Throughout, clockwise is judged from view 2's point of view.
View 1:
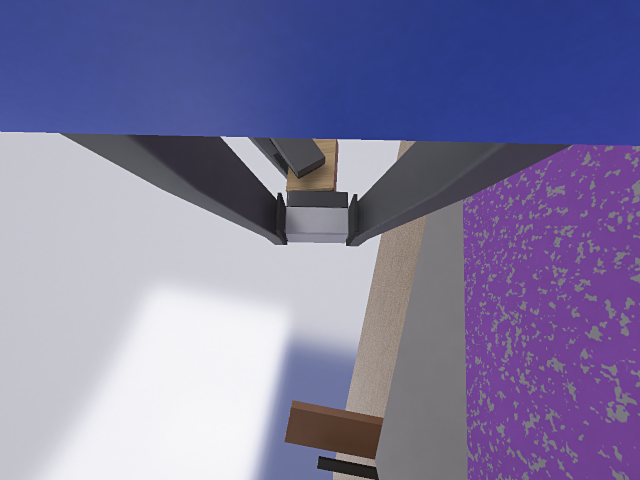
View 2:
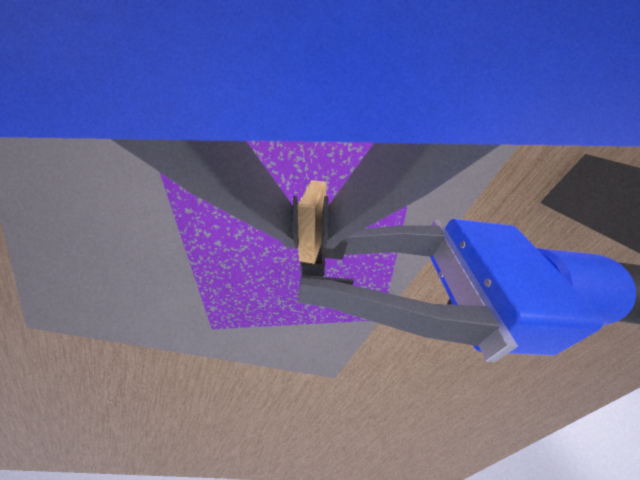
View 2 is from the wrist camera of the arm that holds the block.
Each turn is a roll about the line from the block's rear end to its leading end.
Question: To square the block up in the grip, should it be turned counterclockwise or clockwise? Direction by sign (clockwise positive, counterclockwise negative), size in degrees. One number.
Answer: -14
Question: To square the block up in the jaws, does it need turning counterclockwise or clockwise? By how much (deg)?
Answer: Counterclockwise, 14 deg
